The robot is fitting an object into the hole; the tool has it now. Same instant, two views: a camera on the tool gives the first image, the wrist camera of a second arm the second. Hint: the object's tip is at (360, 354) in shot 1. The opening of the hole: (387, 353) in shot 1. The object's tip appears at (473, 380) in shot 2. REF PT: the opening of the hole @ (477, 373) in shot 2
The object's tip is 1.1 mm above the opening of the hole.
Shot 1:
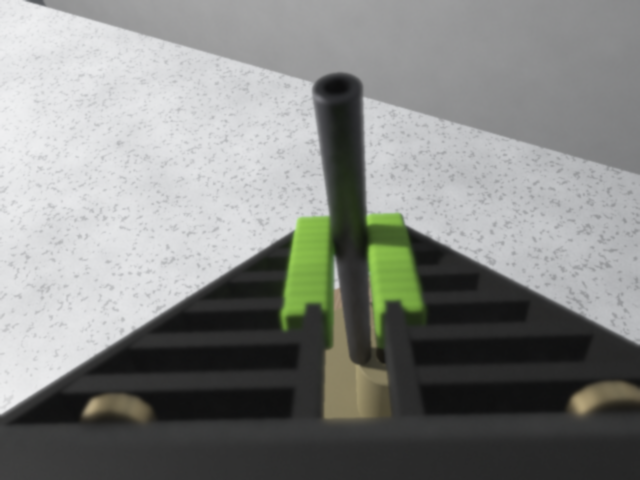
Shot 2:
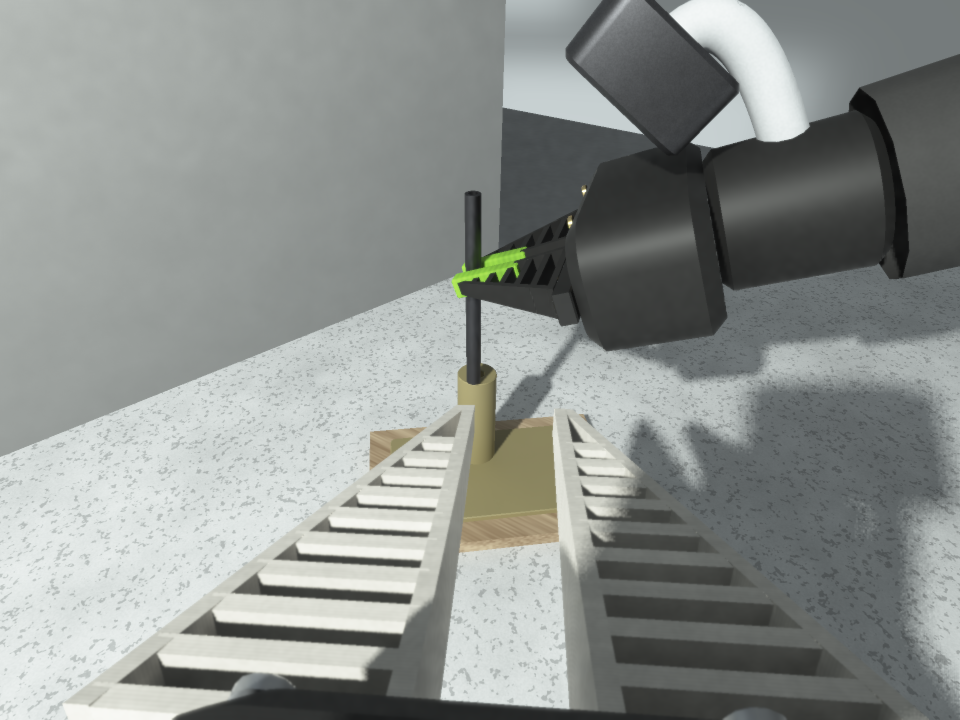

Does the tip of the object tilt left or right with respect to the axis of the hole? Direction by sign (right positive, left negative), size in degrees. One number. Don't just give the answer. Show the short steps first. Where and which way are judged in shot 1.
Tip at (360, 354)
50 mm back along its center line: (350, 244)
If it were straight, that would be at (358, 243)
The difference has a component of 7.7 px left
At about 5.7 px/mm, that's 7.7 / 5.7 = 1.4 mm
Its back end leans asin(1.4 / 50) = 2° that way, so its tip points right
Final answer: 2

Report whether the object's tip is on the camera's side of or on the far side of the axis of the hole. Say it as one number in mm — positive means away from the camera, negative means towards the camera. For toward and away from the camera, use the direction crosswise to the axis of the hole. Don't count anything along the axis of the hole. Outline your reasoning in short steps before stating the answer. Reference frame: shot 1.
Shot 1: tip at (360, 354), hole at (387, 353)
Shot 2: tip at (473, 380), hole at (477, 373)
Let g be the gap along the axis, d the offset away from shot 1's camera, and s the offset to the right in shot 1
s ≈ -7.2 mm
In shot 1 it looks -1.3 mm out along the axis: 0.38 g + 0.92 d + 0.07 s = -1.3
In shot 2 it looks -3.2 mm out along the axis: 0.82 g + 0.21 d + 0.53 s = -3.2
Solving: g = 1.1 mm, d = -1.3 mm
Final answer: -1.3

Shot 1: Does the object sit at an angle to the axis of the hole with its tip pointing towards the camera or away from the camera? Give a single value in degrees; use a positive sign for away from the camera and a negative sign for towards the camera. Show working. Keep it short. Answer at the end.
Tip at (360, 354)
50 mm back along its center line: (350, 244)
If it were straight, that would be at (358, 243)
The difference has a component of 0.9 px towards the camera
At about 4.62 px/mm, that's 0.9 / 4.62 = 0.2 mm
Its back end leans asin(0.2 / 50) = 0° that way
Final answer: 0

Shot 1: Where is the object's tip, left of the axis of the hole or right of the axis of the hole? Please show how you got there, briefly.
Tip at (360, 354), hole at (387, 353)
Gap along the axis ≈ 1.1 mm
Pushed straight in, it lands at (360, 355)
Its miss has a component of 27.1 px left
Scale that way ≈ 3.75 px/mm
Offset = 27.1 / 3.75 = 7.2 mm
Final answer: Left
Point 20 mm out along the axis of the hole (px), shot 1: (391, 319)
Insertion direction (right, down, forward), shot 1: [0.06, 0.60, 0.80]
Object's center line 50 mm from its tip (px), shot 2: (473, 275)
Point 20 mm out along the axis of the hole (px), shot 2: (477, 334)
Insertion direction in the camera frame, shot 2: [-0.01, 0.85, 0.53]
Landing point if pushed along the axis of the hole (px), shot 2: (473, 382)

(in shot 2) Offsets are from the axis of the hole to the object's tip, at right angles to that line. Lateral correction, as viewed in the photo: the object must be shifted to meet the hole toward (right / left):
Right

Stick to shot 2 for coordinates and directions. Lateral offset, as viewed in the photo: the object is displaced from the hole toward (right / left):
Left
